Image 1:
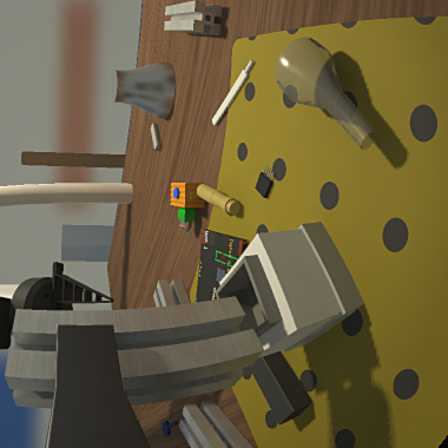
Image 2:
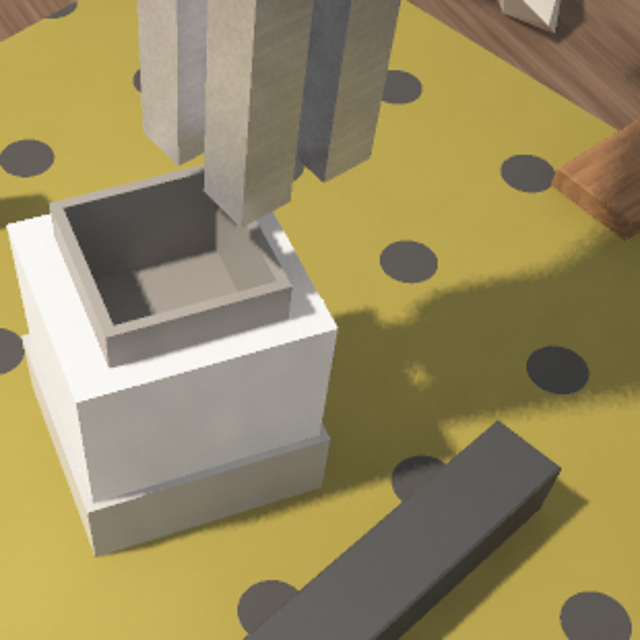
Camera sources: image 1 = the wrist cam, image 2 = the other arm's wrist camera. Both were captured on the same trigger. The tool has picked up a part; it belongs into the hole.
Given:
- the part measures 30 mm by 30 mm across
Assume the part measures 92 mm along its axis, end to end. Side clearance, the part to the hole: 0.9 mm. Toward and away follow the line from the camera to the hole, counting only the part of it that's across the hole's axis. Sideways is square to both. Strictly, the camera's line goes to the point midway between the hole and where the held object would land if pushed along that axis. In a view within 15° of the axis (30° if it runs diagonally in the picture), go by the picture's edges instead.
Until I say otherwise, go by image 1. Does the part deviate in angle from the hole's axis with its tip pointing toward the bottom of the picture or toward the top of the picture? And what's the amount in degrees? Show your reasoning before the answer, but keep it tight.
Tip at (235,342)
50 mm back along its center line: (123,360)
If it were straight, that would be at (124,359)
The difference has a component of 1.4 px toward the bottom of the picture
At about 2.4 px/mm, that's 1.4 / 2.4 = 0.6 mm
Its rear end leans asin(0.6 / 50) = 1° that way, so its tip points toward the top of the picture
So: 1 deg up
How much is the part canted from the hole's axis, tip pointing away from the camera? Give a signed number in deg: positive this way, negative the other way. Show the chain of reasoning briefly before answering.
If it were straight, the part would be seen about 58° from end-on
It's seen about 59° from end-on
Its rear end leans 59 - 58 = 1° further from the camera, so its tip points nearer to the camera
So: -1
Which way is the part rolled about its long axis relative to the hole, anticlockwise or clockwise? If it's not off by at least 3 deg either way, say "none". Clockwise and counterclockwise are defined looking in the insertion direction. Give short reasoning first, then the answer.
Across its tip, its midline runs from (224,317) to (248,369)
Matched to the hole, that would run from (227,312) to (243,373)
So it's rolled about 17° anticlockwise
So: anticlockwise
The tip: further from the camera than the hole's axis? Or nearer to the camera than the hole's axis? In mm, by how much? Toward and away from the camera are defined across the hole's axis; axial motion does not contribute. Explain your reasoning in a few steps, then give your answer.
Image 1: tip at (235,342), hole at (238,305)
Image 2: tip at (256,144), hole at (167,243)
Let g be the gap along the axis, d the offset away from image 1's camera, and s the offset downward in image 1
s ≈ 17.3 mm
In image 1 it looks 2.3 mm out along the axis: 0.83 g + 0.55 d - 0.04 s = 2.3
In image 2 it looks 16.7 mm out along the axis: 0.73 g - 0.68 d + 0.01 s = 16.7
Solving: g = 11.5 mm, d = -11.9 mm
So: 11.9 mm nearer
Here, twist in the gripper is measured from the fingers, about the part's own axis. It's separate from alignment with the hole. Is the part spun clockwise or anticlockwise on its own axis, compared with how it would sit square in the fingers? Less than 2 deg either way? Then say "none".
none
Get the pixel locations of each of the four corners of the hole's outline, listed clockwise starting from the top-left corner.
(243,262), (264,321), (231,345), (217,293)
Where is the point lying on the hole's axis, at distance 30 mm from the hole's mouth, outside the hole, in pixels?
(184,314)
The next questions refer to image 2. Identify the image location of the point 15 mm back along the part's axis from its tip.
(261,70)
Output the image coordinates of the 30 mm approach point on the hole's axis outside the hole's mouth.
(162,100)
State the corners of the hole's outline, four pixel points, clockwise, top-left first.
(62,208), (216,169), (276,281), (113,325)
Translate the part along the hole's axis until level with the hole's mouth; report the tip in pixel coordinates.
(253,195)
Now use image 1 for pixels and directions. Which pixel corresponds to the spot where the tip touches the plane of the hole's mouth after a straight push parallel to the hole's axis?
(256,337)
